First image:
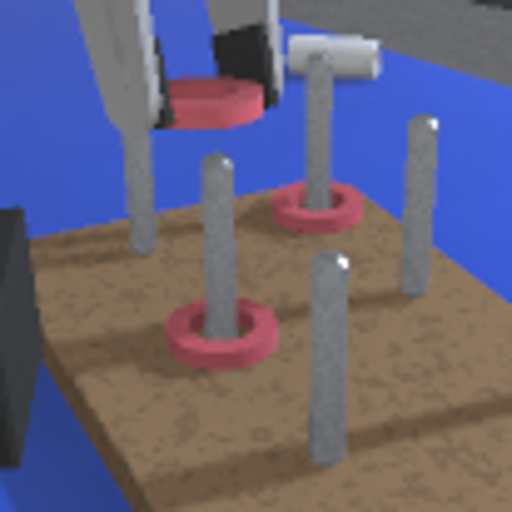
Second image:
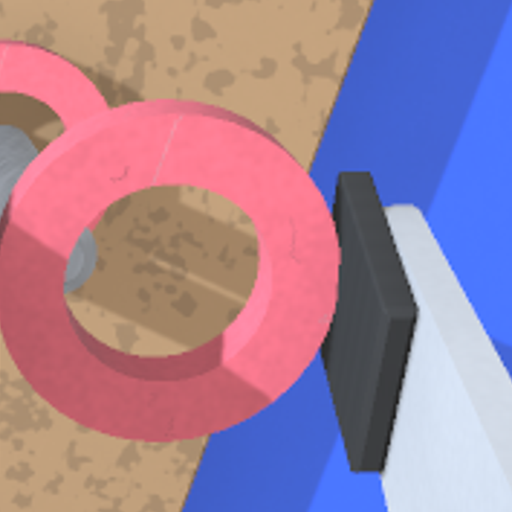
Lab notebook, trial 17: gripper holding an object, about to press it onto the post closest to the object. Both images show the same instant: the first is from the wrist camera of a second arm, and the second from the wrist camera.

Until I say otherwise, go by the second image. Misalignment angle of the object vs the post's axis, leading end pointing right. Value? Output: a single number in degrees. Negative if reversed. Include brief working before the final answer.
Leading end at (159,263)
10 mm back along its center line: (181,317)
If it were straight, that would be at (192,305)
The difference has a component of 10.3 px left
At about 15.0 px/mm, that's 10.3 / 15.0 = 0.7 mm
Its back end leans asin(0.7 / 10) = 4° that way, so its leading end points right
=> 4
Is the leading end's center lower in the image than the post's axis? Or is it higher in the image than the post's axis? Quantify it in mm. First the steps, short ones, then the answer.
Leading end at (159,263), post at (59,259)
Gap along the axis ≈ 11.0 mm
Pushed straight on, it lands at (130,226)
Its miss has a component of 30.8 px up in the image
Scale that way ≈ 12.32 px/mm
Offset = 30.8 / 12.32 = 2.5 mm
=> higher, 2.5 mm
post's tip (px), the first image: (216,156)
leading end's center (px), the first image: (200,114)
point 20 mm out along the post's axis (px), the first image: (213,57)
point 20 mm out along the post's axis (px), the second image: (102,341)
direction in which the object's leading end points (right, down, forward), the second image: [-0.07, -0.39, 0.92]
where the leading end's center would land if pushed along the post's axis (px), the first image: (202,167)
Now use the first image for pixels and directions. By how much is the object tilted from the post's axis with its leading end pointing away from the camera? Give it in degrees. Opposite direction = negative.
-6
